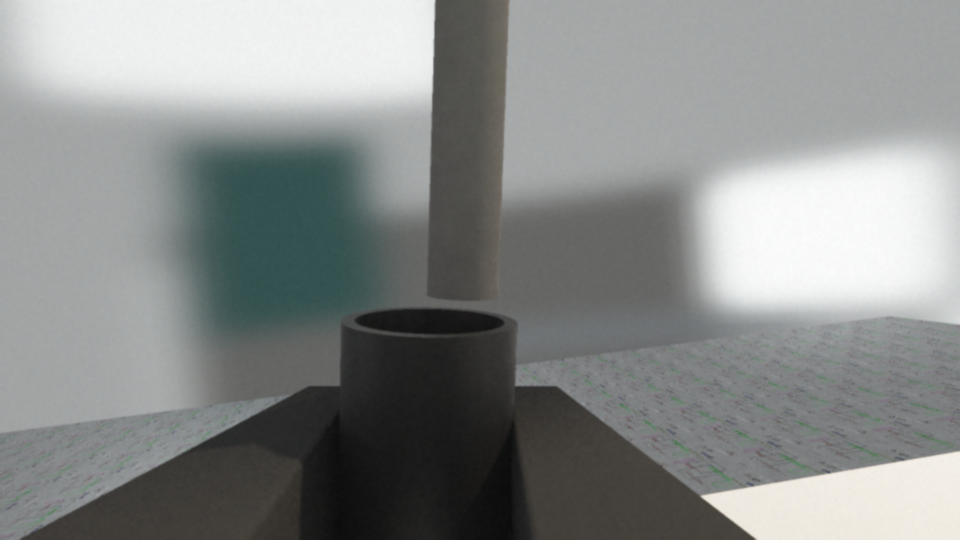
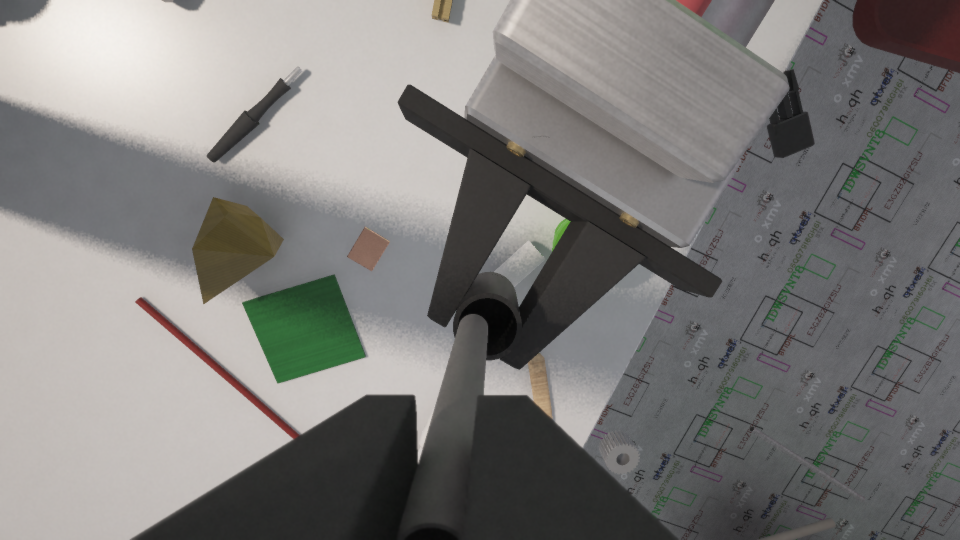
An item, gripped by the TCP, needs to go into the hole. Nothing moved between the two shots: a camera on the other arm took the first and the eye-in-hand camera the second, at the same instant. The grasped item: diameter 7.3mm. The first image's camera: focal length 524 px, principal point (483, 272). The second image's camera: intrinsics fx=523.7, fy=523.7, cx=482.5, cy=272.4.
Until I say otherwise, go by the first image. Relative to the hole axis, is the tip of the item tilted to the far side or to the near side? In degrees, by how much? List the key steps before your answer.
If it were straight, the item would be seen about 83° from end-on
It's seen about 83° from end-on
Its tail end leans 83 - 83 = 0°
Answer: 0°
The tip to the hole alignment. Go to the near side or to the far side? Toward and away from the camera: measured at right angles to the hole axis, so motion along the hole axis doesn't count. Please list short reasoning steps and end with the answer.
The first image: tip at (462, 296), hole at (430, 319)
The second image: tip at (473, 328), hole at (487, 327)
Let g be the gap along the axis, d the offset away from the first image's camera, and s the offset to the right in the first image
s ≈ 3.1 mm
In the first image it looks 2.5 mm out along the axis: 0.99 g + 0.17 d - 0.01 s = 2.5
In the second image it looks 0.6 mm out along the axis: 0.25 g + 0.89 d - 0.39 s = 0.6
Solving: g = 2.3 mm, d = 1.4 mm
Answer: Near side
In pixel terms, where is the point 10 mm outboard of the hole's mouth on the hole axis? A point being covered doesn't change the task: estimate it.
(433, 218)
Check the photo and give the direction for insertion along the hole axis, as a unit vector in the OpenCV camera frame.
[-0.03, 1.00, 0.08]
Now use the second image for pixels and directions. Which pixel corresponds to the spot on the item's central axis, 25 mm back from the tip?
(467, 360)
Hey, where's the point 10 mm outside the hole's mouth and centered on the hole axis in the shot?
(486, 338)
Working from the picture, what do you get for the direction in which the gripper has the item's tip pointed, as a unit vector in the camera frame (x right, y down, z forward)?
[0.03, -0.15, 0.99]
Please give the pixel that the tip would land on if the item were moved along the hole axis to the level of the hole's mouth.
(473, 326)
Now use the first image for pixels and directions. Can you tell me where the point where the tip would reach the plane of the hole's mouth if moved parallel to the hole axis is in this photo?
(461, 318)
